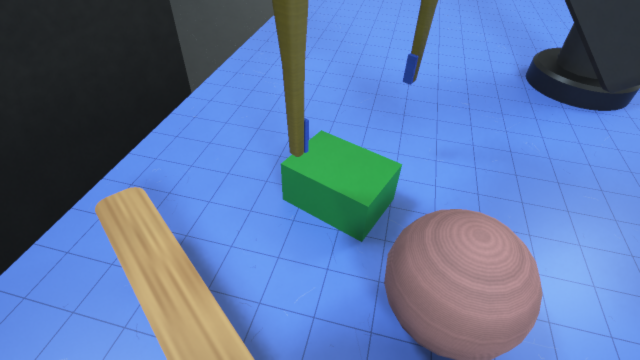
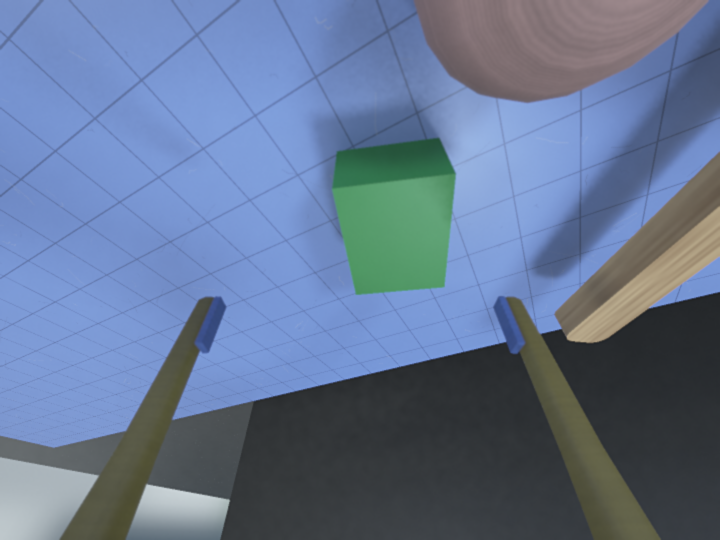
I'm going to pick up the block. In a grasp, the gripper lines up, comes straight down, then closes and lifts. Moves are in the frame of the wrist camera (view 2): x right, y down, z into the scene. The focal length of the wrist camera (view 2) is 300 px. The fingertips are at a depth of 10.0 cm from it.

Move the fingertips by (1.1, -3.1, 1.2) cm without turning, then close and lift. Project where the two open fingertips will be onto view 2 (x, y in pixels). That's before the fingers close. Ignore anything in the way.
(269, 214) and (511, 214)

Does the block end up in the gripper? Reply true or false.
true
